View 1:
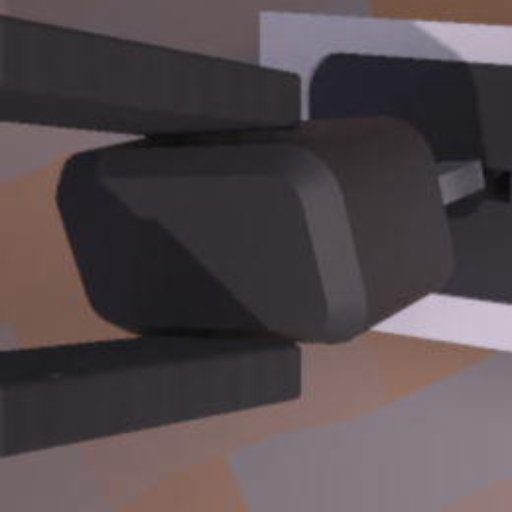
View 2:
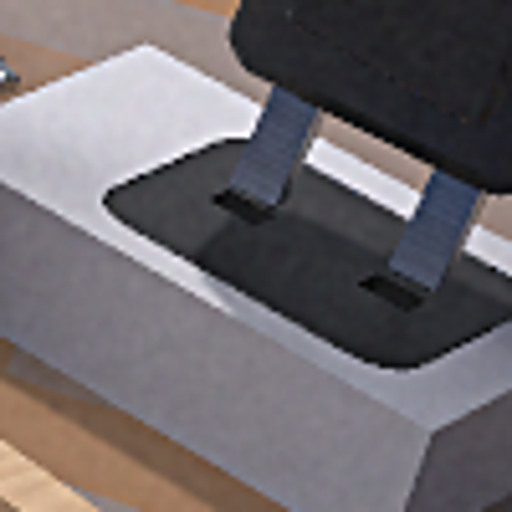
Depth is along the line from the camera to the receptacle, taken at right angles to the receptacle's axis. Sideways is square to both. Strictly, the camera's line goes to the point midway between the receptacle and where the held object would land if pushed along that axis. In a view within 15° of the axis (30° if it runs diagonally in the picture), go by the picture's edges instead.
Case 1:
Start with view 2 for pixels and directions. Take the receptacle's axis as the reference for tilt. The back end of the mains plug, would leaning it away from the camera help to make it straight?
No

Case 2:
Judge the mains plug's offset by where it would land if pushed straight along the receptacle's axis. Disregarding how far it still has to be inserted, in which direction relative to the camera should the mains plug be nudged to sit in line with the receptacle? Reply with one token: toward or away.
away

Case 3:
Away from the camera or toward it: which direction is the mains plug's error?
Toward the camera.

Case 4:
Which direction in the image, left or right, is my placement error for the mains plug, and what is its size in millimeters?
Right, 1.6 mm

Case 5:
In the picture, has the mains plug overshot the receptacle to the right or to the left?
It has overshot to the right.

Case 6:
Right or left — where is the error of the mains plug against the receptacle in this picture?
Right

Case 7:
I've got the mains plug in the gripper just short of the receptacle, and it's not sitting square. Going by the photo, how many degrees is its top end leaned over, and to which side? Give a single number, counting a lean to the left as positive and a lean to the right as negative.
-5°

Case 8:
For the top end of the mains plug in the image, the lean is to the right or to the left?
right

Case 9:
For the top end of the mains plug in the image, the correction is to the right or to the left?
left
